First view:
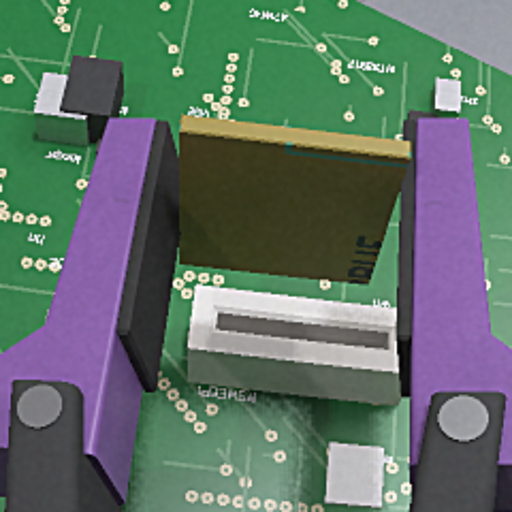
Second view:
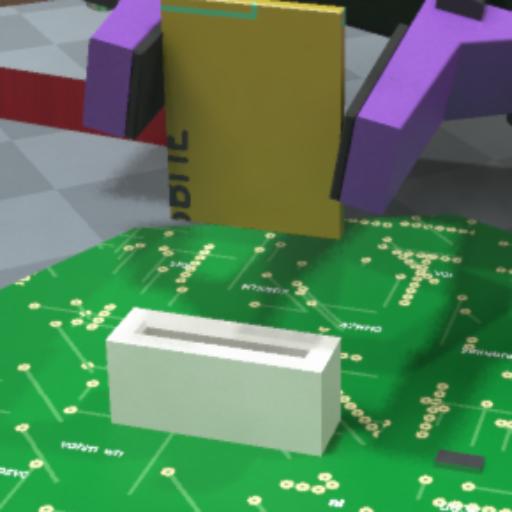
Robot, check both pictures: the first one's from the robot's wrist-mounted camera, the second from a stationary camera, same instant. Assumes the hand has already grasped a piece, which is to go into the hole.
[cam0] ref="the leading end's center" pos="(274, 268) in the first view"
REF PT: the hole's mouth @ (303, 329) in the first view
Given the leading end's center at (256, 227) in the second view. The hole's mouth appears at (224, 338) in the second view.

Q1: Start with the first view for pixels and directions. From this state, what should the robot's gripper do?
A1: Shift the piece 5.2 mm right. Then guide it straight in.
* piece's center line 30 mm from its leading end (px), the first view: (294, 145)
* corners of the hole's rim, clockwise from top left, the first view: (217, 310), (390, 330), (389, 348), (215, 327)
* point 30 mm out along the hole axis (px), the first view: (324, 232)
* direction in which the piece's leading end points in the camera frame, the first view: [-0.20, 0.53, 0.82]
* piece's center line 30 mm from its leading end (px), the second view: (252, 15)
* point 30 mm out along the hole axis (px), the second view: (218, 144)
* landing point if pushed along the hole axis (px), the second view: (259, 344)
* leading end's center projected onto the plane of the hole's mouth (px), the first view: (266, 324)
